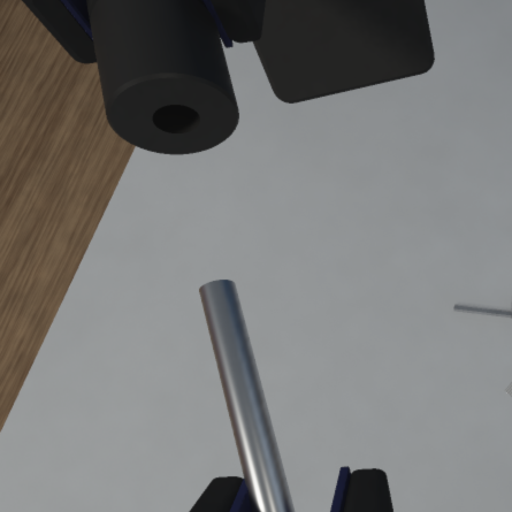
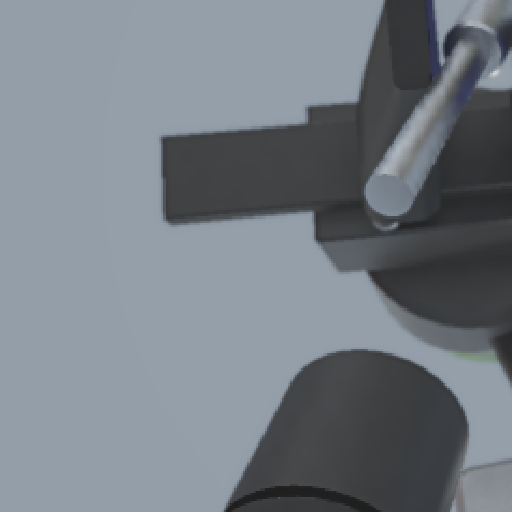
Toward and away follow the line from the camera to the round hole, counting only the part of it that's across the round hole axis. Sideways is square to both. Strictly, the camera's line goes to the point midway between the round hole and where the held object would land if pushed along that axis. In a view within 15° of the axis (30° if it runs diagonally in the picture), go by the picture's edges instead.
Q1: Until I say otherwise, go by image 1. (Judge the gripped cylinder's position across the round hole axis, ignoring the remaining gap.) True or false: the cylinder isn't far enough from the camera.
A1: False
